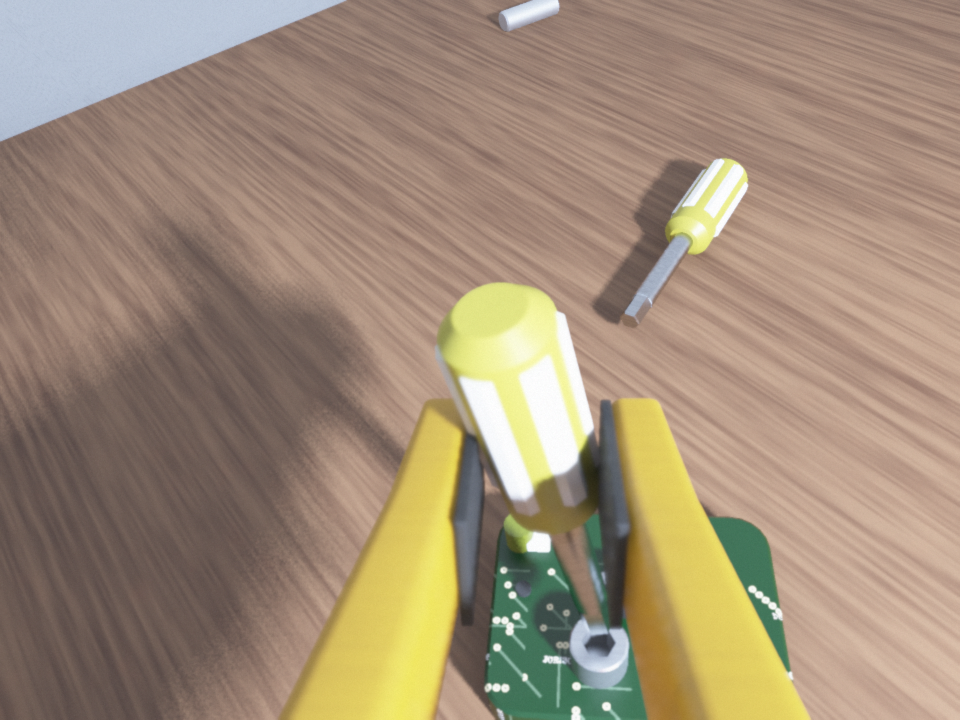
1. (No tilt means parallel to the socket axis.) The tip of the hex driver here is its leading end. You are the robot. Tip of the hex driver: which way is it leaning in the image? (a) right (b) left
a
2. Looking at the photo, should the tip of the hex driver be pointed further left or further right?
It should be pointed further left.
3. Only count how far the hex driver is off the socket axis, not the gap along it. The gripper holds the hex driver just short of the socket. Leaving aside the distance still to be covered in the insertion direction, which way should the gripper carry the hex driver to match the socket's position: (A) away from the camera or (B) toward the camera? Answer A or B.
B
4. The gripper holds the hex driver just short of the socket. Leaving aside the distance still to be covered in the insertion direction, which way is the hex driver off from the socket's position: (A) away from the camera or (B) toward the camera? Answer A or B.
A
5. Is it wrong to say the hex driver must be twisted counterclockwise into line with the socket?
Yes
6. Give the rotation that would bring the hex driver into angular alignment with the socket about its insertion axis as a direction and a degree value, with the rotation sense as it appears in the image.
clockwise 3 deg
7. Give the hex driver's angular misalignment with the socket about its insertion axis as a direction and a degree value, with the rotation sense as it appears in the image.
anticlockwise 3 deg
